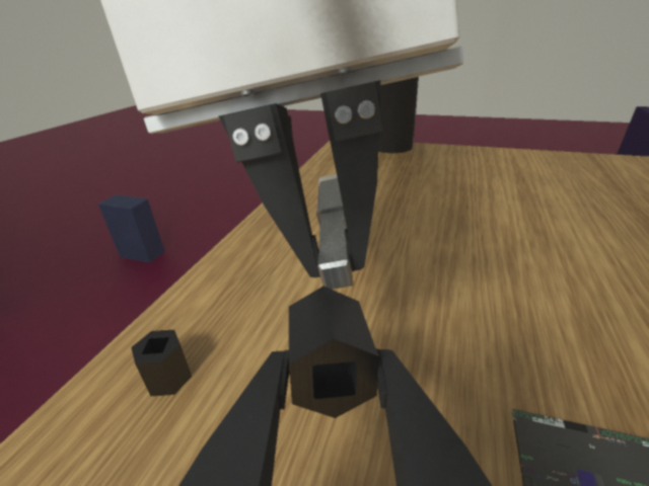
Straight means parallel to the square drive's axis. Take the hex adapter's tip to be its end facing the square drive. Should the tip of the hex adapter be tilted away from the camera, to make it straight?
No
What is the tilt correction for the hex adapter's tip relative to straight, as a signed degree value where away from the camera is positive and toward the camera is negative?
-4.3°
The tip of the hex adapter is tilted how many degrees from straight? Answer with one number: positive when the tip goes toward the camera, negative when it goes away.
-4.3°
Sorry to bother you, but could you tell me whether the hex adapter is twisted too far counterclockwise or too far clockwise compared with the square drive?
Clockwise
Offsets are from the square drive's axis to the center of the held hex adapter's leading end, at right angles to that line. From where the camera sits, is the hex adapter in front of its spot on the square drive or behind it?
behind
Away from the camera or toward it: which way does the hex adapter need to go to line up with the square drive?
toward
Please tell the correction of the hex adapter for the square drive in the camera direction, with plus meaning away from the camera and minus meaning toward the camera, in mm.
-10.6 mm
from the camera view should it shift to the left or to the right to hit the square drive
to the right
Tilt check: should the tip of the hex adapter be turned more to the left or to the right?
right
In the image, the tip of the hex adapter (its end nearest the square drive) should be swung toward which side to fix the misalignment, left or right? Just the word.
right
